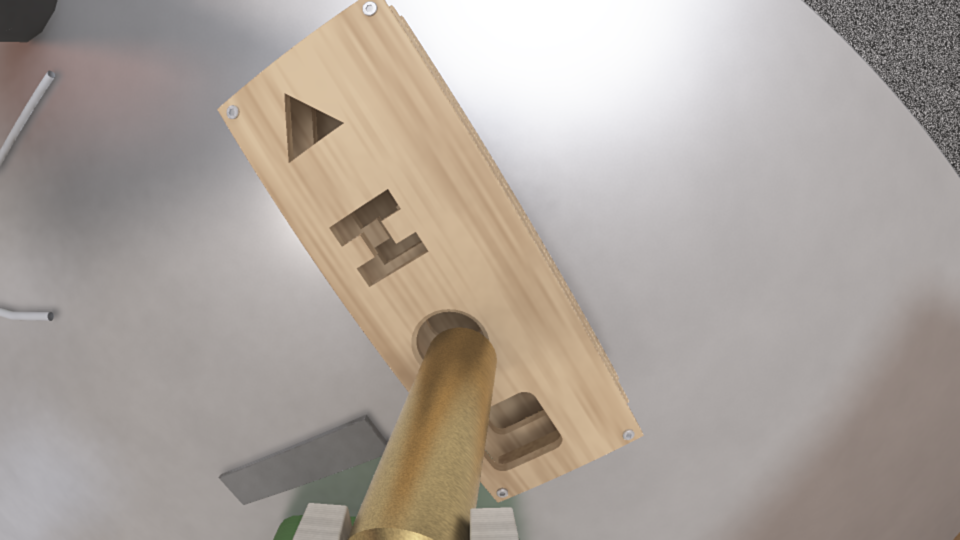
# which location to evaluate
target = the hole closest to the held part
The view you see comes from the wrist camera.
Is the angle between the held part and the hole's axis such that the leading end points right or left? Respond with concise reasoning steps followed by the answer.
Leading end at (462, 357)
50 mm back along its center line: (439, 438)
If it were straight, that would be at (452, 440)
The difference has a component of 12.9 px left
At about 3.59 px/mm, that's 12.9 / 3.59 = 3.6 mm
Its rear end leans asin(3.6 / 50) = 4° that way, so its leading end points right
So: right
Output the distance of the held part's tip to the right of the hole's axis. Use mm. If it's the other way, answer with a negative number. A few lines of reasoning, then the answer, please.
Leading end at (462, 357), hole at (450, 345)
Gap along the axis ≈ 4.8 mm
Pushed straight in, it lands at (463, 351)
Its miss has a component of 13.5 px right
Scale that way ≈ 2.66 px/mm
Offset = 13.5 / 2.66 = 5.1 mm
So: 5.1
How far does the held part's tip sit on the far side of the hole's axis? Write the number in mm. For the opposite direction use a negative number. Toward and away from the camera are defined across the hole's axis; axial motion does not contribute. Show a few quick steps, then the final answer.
Leading end at (462, 357), hole at (450, 345)
Gap along the axis ≈ 4.8 mm
Pushed straight in, it lands at (463, 351)
Its miss has a component of 3.7 px to the far side
Scale that way ≈ 2.36 px/mm
Offset = 3.7 / 2.36 = 1.6 mm
So: 1.6
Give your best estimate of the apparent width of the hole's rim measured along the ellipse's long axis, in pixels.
70 px
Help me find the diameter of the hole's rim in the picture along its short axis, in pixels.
61 px
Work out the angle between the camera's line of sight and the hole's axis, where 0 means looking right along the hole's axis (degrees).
27 deg
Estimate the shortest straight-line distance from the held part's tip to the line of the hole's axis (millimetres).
5.3 mm
